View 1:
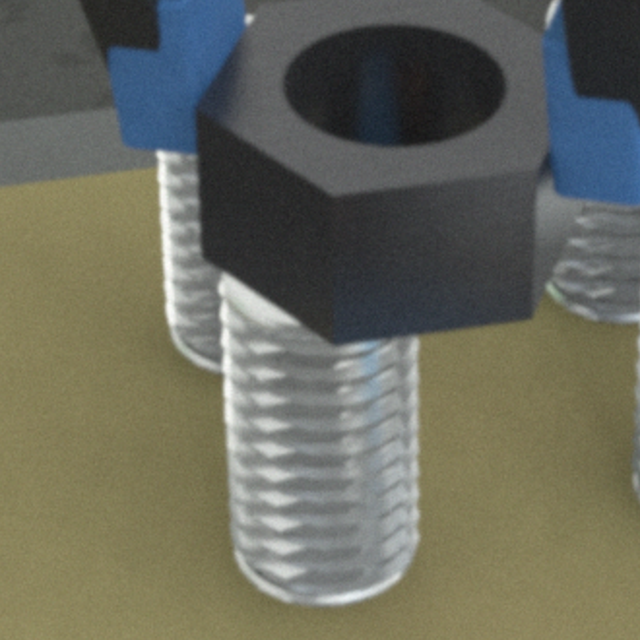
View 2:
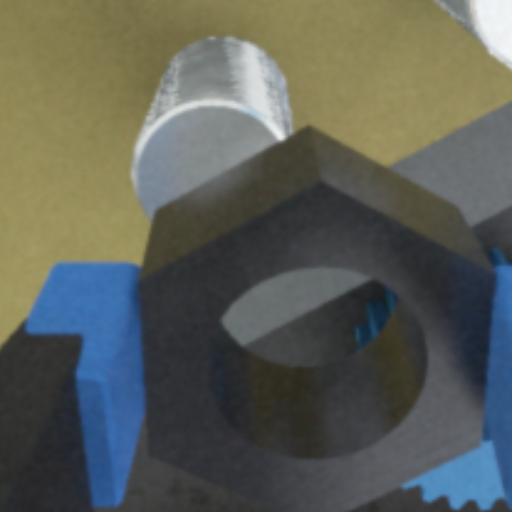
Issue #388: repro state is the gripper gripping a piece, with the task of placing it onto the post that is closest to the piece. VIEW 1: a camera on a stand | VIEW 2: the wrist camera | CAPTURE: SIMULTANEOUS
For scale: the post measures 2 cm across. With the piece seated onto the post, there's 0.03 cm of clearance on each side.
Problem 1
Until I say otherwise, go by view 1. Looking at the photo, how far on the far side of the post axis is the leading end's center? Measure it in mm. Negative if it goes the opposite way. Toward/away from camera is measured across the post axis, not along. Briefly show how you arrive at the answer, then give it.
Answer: View 1: leading end at [394, 234], post at [319, 270]
View 2: leading end at [306, 285], post at [214, 179]
Let g be the gap along the axis, d the offset away from view 1's camera, and s the offset to the right in view 1
s ≈ 7.3 mm
In view 1 it looks 3.3 mm out along the axis: 0.8 g + 0.6 d - 0.01 s = 3.3
In view 2 it looks 10.5 mm out along the axis: 0.35 g - 0.85 d - 0.4 s = 10.5
Solving: g = 12.3 mm, d = -10.7 mm
=> -10.7
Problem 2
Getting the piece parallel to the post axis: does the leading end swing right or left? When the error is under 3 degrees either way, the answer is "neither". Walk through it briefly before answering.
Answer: Leading end at [394, 234]
10 mm back along its center line: [394, 147]
If it were straight, that would be at [393, 147]
The difference has a component of 0.9 px right
At about 10.79 px/mm, that's 0.9 / 10.79 = 0.1 mm
Its tail end leans asin(0.1 / 10) = 1° that way, so its leading end points left
=> neither
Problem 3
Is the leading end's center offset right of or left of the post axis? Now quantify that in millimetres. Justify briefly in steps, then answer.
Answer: Leading end at [394, 234], post at [319, 270]
Gap along the axis ≈ 12.2 mm
Pushed straight on, it lands at [394, 336]
Its miss has a component of 74.5 px right
Scale that way ≈ 10.19 px/mm
Offset = 74.5 / 10.19 = 7.3 mm
=> Right, 7.3 mm
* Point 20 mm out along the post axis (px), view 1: [315, 102]
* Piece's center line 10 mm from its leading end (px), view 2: [312, 330]
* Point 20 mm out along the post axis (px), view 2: [206, 249]
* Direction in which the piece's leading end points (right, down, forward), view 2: [-0.06, -0.36, 0.93]
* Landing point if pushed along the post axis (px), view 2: [301, 240]
